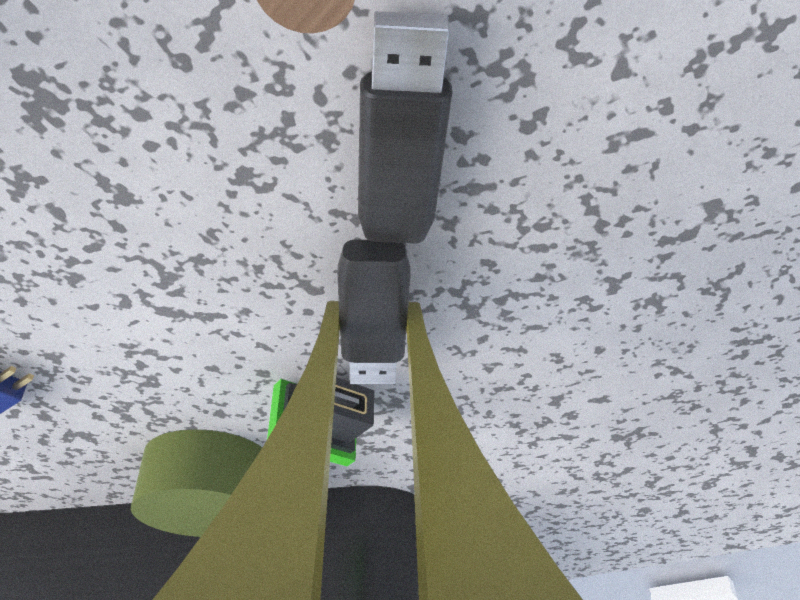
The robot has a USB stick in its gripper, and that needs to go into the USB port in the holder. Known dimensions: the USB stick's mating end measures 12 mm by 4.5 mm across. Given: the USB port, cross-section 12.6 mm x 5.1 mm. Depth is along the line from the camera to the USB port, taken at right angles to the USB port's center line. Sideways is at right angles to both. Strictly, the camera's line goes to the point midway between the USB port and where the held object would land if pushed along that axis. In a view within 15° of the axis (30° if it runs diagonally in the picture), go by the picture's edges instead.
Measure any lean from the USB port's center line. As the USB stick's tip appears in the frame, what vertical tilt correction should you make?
Tip tilted up
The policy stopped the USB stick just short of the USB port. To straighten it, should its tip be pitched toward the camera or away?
Its tip should be pitched toward the camera.
